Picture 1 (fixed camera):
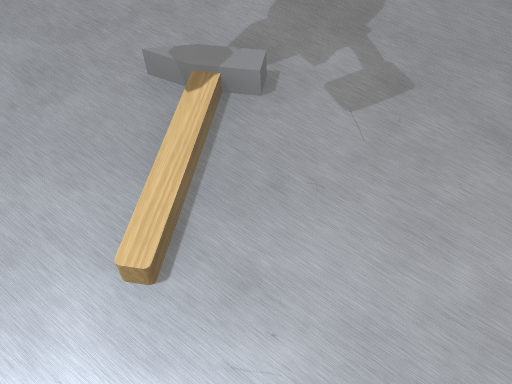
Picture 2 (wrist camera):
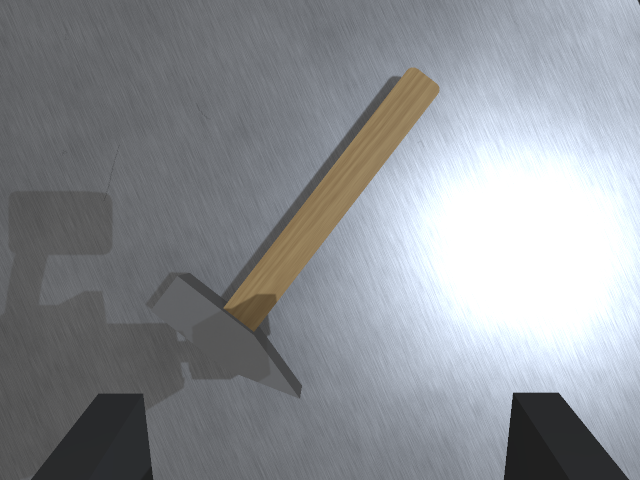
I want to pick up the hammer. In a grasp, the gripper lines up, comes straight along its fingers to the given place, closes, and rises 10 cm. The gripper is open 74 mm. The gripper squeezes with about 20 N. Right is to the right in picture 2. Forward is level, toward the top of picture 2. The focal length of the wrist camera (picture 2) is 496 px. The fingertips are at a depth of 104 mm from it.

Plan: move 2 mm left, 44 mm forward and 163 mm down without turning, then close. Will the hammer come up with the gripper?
Yes.
